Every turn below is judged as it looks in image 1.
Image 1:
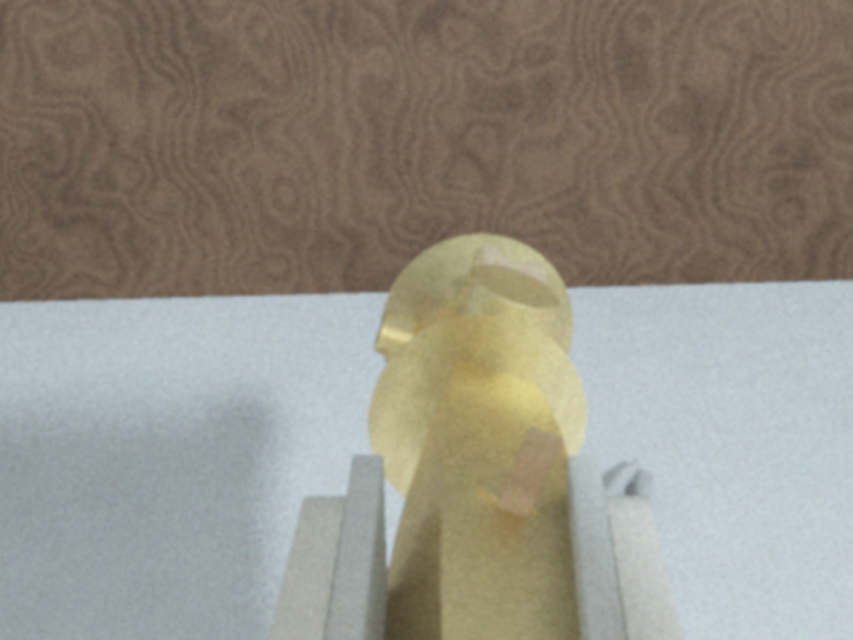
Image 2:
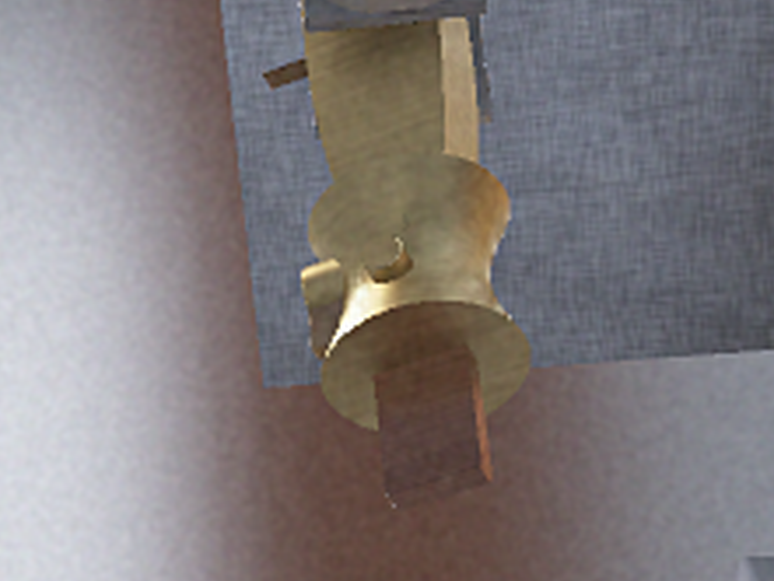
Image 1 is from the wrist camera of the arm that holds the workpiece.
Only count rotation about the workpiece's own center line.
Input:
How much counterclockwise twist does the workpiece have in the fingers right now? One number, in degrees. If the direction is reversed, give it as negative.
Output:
-20
